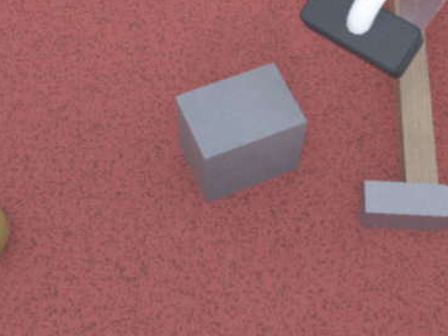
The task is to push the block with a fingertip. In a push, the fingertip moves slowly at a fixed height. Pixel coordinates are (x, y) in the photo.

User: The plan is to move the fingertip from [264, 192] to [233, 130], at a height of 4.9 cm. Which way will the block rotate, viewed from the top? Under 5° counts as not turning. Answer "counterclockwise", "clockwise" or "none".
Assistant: clockwise
